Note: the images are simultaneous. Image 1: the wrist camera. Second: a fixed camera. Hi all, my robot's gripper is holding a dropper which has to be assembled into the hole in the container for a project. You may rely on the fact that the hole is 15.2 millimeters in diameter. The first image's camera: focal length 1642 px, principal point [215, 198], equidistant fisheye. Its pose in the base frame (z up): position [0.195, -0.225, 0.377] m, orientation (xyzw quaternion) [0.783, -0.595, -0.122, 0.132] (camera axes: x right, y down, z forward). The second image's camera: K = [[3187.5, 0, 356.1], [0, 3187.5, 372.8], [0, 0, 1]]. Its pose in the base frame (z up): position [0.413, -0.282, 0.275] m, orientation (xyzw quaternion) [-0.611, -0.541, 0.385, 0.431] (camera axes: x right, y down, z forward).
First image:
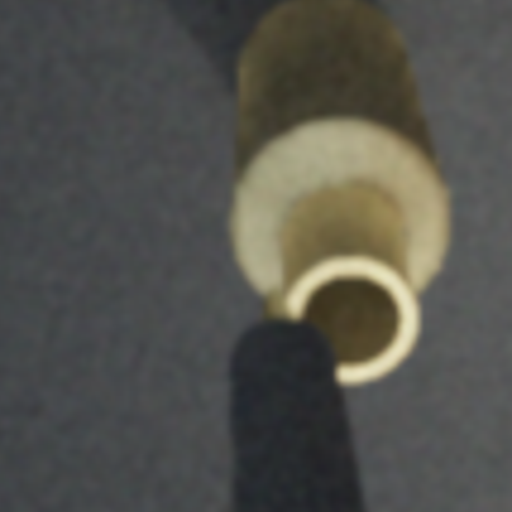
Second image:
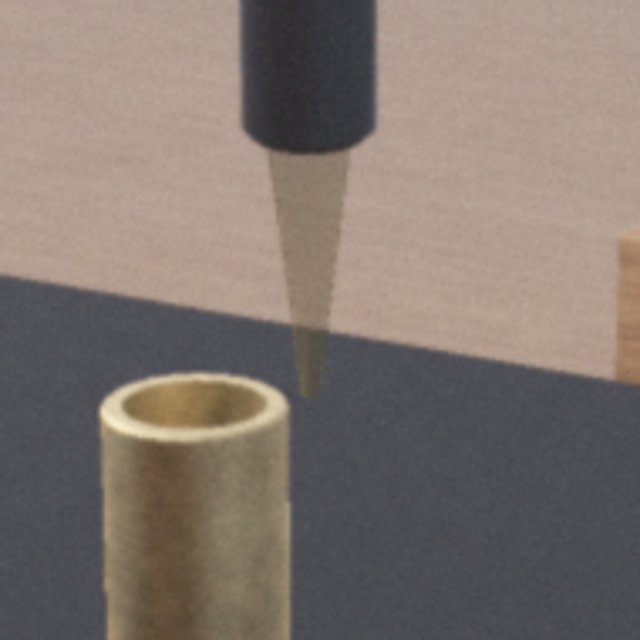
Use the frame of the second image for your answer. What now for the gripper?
Swing the dropper's rear end 6° farther from the camera, pivoting on its tip. Shift the dropper 12.0 mm left. Then guide it straight in.
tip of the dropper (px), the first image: [274, 291]
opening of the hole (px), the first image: [350, 321]
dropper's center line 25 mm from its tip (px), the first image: [281, 353]
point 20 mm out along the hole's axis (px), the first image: [356, 384]
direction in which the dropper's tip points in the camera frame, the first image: [0.00, -0.26, 0.96]
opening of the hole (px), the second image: [194, 404]
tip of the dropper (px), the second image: [311, 394]
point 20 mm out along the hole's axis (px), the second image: [190, 218]
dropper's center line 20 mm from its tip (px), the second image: [309, 214]
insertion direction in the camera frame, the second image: [0.00, 0.94, 0.33]
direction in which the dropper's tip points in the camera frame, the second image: [0.00, 0.91, 0.42]
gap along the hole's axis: 1.2 mm
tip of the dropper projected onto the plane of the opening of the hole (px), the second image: [311, 405]
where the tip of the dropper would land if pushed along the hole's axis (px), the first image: [274, 287]
